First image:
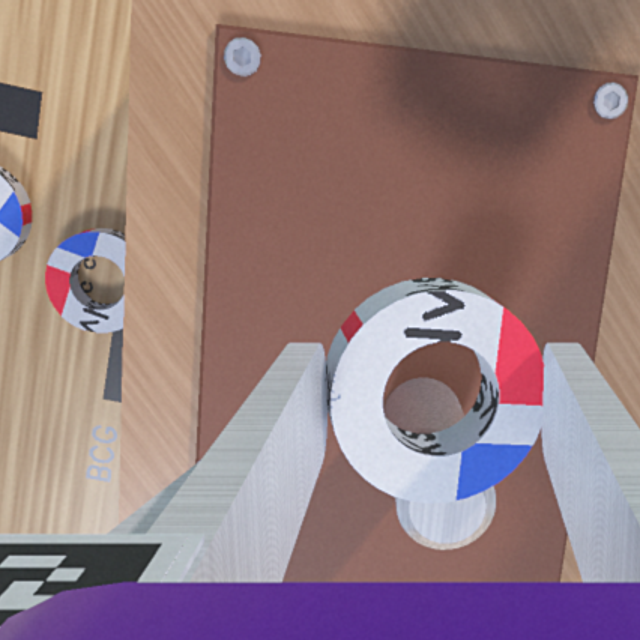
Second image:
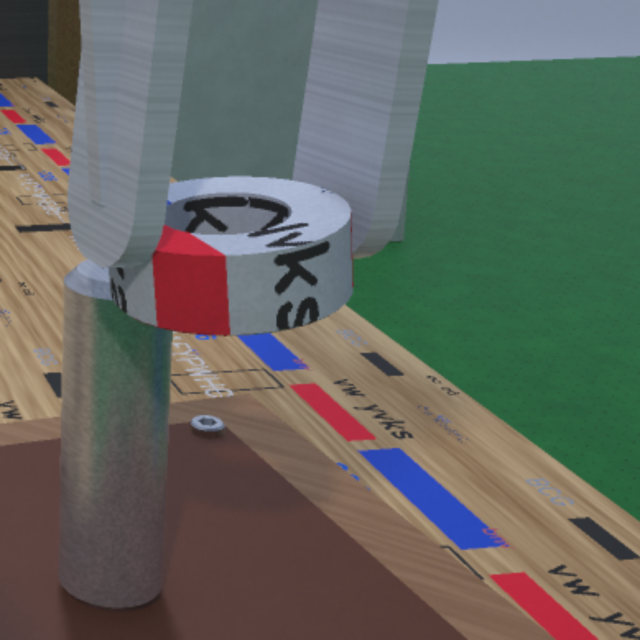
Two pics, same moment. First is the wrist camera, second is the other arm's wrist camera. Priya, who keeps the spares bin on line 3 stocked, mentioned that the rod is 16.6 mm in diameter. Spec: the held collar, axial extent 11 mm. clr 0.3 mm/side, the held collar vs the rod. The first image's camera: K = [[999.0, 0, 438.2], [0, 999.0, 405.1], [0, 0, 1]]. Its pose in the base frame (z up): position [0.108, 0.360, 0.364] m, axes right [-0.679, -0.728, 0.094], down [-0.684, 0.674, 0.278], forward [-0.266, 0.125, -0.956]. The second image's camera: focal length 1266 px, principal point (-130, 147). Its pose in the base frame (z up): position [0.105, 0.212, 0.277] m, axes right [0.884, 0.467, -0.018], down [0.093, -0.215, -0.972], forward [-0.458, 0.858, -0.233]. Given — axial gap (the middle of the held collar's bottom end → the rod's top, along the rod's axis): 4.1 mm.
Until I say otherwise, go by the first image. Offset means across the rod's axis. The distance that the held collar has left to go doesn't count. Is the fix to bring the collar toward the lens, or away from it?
Away from the lens, 22.8 mm.
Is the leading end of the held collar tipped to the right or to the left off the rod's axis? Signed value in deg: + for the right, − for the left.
-6
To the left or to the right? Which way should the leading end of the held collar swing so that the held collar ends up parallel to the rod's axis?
Right
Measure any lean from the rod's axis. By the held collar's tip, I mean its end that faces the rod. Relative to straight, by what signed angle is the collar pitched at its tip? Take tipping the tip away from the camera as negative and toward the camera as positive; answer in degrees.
+2°
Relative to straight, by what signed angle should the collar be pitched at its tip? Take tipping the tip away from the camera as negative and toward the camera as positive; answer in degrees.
-2°
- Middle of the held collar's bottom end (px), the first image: (427, 380)
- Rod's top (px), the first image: (447, 508)
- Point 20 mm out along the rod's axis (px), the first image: (462, 560)
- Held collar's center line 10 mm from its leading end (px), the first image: (440, 398)
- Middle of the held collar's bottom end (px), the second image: (228, 288)
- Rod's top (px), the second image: (119, 269)
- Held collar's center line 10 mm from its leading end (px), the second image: (224, 218)
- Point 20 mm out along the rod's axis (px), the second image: (122, 141)
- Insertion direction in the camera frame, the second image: [0.02, 0.97, 0.23]
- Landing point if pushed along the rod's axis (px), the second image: (227, 316)
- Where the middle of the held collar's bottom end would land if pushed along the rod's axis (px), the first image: (424, 373)
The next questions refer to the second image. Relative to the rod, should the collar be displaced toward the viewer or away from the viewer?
Away from the viewer
